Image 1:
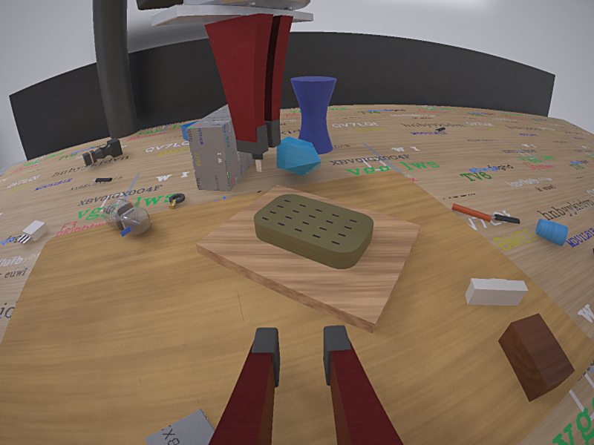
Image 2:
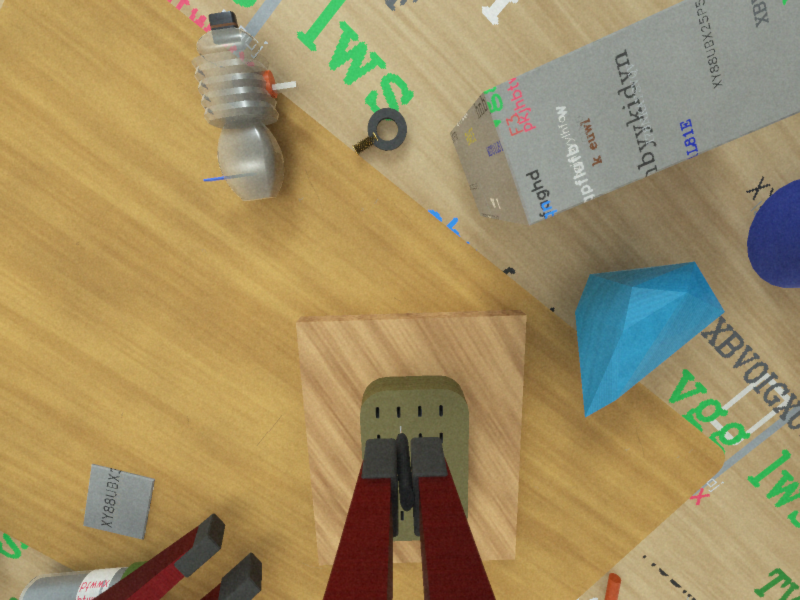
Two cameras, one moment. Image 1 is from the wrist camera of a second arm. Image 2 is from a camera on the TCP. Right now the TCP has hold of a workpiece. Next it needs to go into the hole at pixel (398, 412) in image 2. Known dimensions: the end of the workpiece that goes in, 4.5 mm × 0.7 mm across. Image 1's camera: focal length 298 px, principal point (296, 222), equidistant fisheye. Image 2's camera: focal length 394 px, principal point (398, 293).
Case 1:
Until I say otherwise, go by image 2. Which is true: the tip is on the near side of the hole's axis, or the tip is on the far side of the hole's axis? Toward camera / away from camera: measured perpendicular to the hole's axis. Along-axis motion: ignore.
Near side
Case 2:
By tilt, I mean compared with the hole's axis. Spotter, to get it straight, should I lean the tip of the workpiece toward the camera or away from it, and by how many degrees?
Toward the camera, 5°
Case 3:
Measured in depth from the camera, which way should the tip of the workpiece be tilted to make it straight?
Toward the camera
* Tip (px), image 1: (259, 171)
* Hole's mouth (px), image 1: (272, 212)
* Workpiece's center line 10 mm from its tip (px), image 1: (257, 157)
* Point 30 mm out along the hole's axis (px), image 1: (269, 173)
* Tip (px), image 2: (400, 431)
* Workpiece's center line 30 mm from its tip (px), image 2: (405, 485)
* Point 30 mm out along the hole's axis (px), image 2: (399, 456)
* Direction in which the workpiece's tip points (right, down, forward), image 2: [-0.04, -0.15, 0.99]
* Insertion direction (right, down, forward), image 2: [-0.01, -0.23, 0.97]
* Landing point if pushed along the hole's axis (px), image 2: (399, 392)
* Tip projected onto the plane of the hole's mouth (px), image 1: (263, 208)
